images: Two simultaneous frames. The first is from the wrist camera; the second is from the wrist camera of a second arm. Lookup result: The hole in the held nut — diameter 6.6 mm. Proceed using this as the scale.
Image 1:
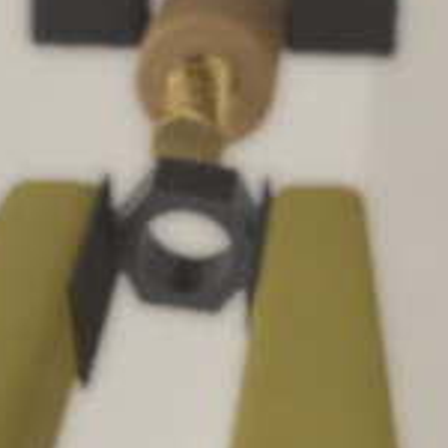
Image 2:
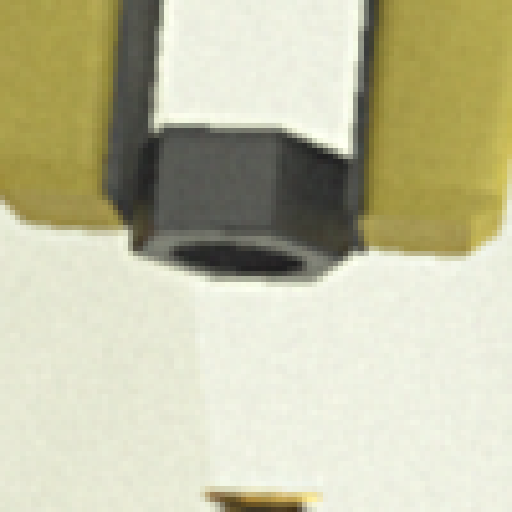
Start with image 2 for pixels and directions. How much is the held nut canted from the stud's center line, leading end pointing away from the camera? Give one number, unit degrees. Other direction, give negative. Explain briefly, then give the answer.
If it were straight, the held nut would be seen about 95° from end-on
It's seen about 104° from end-on
Its back end leans 104 - 95 = 9° further from the camera, so its leading end points nearer to the camera
Final answer: -9
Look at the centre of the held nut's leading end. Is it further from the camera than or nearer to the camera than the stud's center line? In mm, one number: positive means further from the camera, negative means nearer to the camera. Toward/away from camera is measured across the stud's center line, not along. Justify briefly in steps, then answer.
Image 2: leading end at (238, 259), stud at (262, 490)
Image 1: leading end at (193, 216), stud at (185, 150)
Let g be the gap along the axis, d the offset away from image 2's camera, and s the offset to the right in image 2
s ≈ -1.5 mm
In image 2 it looks 11.0 mm out along the axis: 1.0 g + 0.01 d = 11.0
In image 1 it looks 4.4 mm out along the axis: 0.36 g + 0.86 d + 0.38 s = 4.4
Solving: g = 11.0 mm, d = 1.2 mm
Final answer: 1.2
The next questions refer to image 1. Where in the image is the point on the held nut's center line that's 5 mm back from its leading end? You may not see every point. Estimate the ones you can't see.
(185, 253)
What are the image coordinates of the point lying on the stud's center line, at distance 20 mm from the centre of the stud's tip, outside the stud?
(156, 251)
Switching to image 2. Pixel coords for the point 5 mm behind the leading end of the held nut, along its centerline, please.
(247, 158)
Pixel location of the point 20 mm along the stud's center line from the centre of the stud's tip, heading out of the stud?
(276, 67)
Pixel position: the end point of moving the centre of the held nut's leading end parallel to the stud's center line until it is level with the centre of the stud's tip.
(230, 488)
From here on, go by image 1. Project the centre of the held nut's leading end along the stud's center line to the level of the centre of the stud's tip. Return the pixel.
(207, 163)
